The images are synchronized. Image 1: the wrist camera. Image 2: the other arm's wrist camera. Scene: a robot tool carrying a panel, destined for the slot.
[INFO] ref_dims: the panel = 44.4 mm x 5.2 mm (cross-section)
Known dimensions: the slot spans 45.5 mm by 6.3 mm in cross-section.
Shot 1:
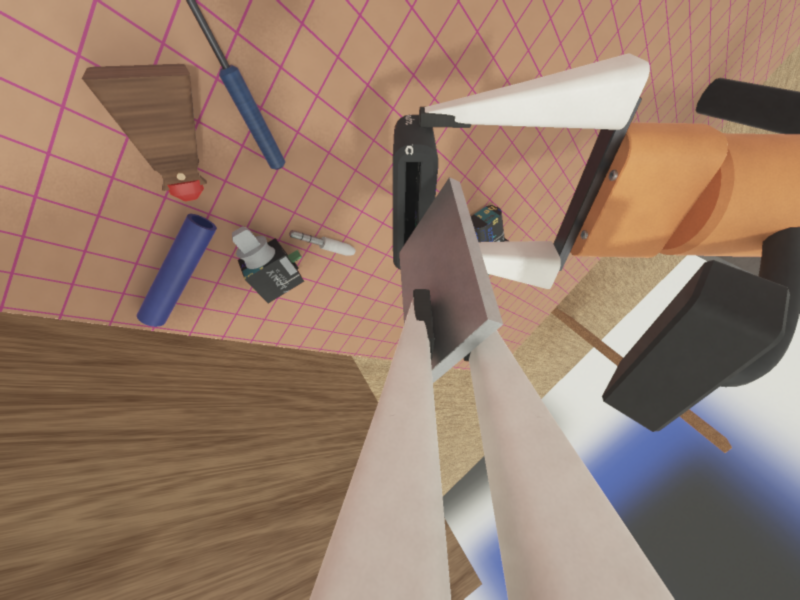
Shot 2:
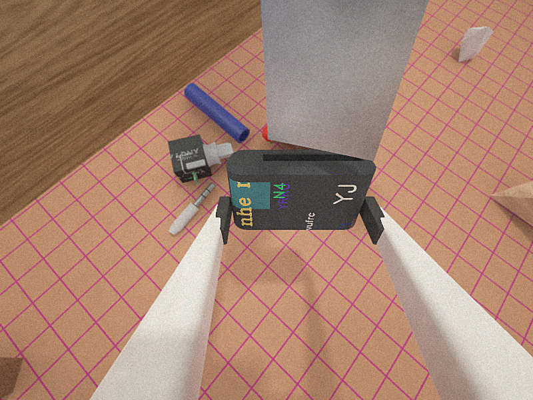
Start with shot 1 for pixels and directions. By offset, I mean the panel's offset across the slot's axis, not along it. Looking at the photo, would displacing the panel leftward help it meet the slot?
Yes
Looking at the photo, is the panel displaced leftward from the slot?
No
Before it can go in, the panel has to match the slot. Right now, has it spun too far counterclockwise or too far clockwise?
clockwise
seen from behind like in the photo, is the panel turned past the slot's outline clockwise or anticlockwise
clockwise
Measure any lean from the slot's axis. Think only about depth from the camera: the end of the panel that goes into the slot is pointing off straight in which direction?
Toward the camera
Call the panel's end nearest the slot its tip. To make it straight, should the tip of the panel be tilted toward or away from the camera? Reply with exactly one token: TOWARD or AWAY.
AWAY
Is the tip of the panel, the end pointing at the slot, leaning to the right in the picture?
No
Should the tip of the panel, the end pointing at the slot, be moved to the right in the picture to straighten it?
Yes
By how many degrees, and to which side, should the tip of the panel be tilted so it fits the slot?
2.6° to the right
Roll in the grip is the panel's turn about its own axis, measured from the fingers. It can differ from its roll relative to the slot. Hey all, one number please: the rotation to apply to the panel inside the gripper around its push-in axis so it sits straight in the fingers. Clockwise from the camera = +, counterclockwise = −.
-26.5°
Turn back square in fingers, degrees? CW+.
-26.5°
